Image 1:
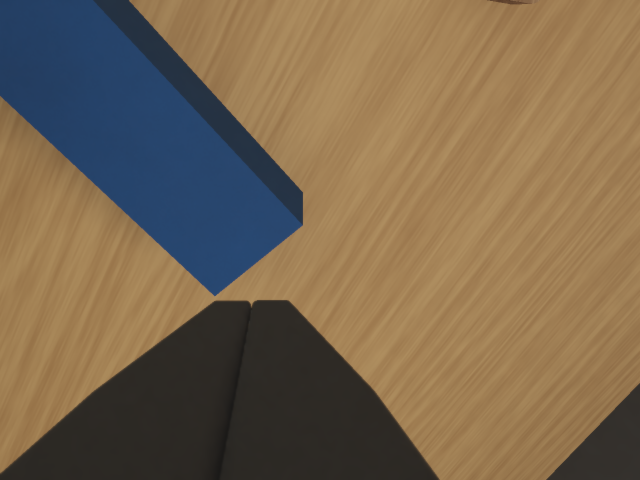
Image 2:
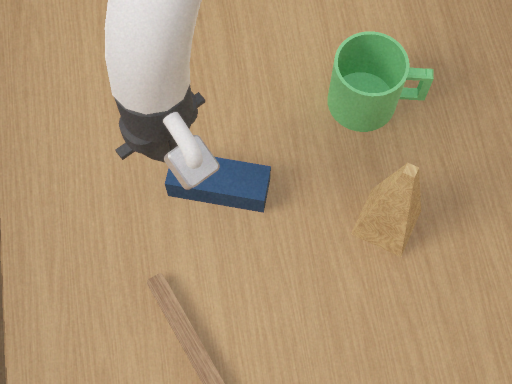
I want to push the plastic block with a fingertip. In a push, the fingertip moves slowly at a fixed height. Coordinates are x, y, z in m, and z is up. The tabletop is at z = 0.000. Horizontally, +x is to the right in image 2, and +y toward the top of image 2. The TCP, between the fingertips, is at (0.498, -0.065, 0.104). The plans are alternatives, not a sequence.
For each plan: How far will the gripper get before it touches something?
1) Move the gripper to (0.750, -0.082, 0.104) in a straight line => About 0.208 m
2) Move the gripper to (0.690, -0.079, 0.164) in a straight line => All the way
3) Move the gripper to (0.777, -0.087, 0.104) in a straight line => About 0.205 m
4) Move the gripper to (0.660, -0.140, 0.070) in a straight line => All the way
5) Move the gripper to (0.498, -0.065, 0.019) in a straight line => About 0.070 m
